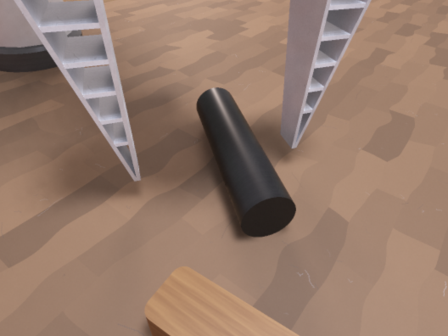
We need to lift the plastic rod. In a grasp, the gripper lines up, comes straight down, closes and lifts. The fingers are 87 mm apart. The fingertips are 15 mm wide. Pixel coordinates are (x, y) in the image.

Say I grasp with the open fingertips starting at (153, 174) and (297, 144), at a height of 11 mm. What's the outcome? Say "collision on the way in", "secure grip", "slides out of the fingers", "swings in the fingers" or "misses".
secure grip
